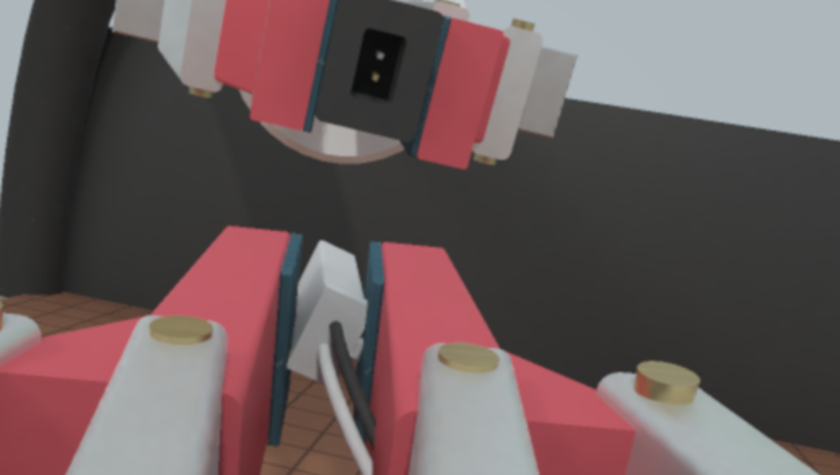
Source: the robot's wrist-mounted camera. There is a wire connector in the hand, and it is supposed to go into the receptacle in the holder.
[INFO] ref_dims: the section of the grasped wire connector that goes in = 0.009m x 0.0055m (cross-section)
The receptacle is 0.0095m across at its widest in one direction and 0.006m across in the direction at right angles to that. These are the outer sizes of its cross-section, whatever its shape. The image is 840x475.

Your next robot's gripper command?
Swing the wire connector's tail end 3 degrees left, pivoting on its tip. Turn it 14 degrees counterclockwise, as seen from its tail end. Move the wire connector 7.9 mm right and 27.2 mm up in the image. Then push it straight in.
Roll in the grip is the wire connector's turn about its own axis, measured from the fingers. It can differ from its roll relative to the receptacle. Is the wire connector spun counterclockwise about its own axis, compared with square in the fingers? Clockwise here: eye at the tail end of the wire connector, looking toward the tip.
No
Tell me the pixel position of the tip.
[323, 275]
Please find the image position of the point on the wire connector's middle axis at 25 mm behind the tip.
[329, 337]
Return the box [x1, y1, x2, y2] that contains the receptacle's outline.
[349, 26, 407, 107]
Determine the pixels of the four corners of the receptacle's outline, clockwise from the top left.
[365, 26], [407, 37], [391, 107], [349, 97]
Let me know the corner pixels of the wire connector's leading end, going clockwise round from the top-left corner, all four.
[320, 239], [355, 256], [327, 311], [292, 295]
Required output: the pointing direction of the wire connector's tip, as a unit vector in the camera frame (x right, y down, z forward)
[-0.08, -0.34, 0.94]
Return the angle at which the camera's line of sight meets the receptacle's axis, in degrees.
4 degrees
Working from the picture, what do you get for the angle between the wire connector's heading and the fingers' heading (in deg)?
4 degrees
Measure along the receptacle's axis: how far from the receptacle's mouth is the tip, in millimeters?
Unclear from nearly end-on: about 2 to 16 mm. A side view would settle it.
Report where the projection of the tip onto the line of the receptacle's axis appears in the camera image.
[381, 72]
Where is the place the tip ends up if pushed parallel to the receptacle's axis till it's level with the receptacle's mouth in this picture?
[325, 257]
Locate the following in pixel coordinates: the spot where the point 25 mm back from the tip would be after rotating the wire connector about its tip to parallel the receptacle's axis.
[319, 340]
